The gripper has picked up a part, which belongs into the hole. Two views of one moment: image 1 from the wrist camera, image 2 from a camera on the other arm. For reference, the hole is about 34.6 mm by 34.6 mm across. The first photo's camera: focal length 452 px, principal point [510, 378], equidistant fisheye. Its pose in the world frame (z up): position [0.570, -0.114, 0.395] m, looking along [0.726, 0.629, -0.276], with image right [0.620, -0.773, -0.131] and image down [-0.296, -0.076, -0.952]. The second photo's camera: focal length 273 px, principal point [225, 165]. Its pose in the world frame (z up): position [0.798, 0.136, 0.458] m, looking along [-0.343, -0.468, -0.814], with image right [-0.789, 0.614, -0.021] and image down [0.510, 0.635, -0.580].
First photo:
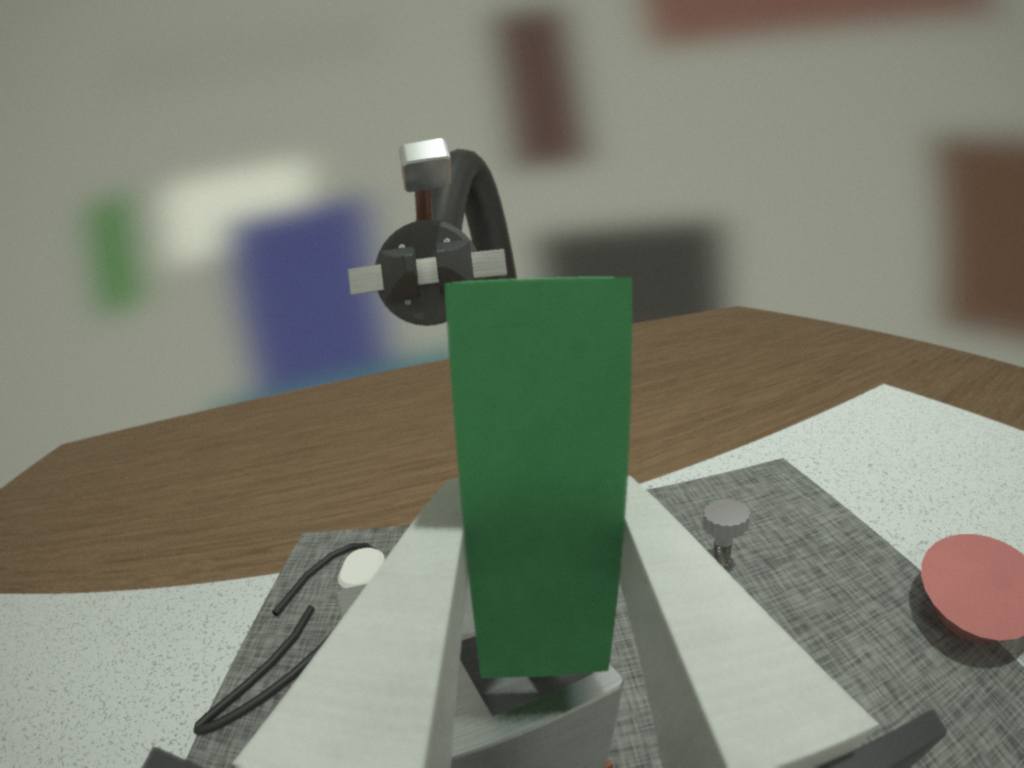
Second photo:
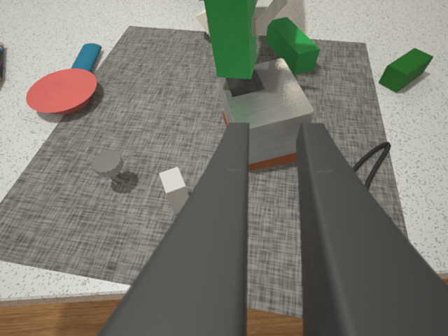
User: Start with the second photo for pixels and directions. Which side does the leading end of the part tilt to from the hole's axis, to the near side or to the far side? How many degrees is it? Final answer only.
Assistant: far side, 1°

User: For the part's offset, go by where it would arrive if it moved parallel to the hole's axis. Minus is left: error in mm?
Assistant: -6 mm

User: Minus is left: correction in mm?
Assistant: 6 mm

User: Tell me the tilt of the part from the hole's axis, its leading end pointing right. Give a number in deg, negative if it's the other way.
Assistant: 0

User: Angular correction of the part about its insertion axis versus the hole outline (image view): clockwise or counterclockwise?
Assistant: counterclockwise

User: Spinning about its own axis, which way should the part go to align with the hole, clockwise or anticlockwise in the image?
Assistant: It should go anticlockwise.

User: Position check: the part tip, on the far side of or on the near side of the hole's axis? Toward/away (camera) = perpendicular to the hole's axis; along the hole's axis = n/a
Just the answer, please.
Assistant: far side

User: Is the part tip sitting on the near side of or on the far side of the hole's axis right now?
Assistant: far side
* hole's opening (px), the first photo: [519, 660]
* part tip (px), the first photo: [541, 633]
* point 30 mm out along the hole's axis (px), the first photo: [515, 594]
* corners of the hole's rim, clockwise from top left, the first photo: [451, 643], [540, 612], [593, 673], [492, 716]
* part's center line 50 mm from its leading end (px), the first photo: [540, 488]
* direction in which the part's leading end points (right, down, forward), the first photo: [0.04, 0.97, 0.22]
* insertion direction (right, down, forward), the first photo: [0.04, 0.97, 0.24]
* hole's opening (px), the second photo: [244, 82]
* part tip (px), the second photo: [237, 67]
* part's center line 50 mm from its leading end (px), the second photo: [232, 18]
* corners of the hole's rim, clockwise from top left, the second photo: [225, 76], [255, 69], [265, 89], [232, 97]
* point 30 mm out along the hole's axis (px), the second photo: [242, 57]
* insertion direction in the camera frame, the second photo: [0.11, 0.56, 0.82]
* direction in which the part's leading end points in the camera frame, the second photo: [0.12, 0.55, 0.83]
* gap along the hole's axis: 17 mm
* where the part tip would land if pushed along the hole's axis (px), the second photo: [238, 80]
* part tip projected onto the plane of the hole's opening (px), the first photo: [542, 667]

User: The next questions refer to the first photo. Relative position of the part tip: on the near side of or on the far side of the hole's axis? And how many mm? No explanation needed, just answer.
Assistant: near side, 4 mm

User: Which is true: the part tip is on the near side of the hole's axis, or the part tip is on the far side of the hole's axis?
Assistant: near side

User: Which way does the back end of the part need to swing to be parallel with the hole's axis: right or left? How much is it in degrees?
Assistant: 0°
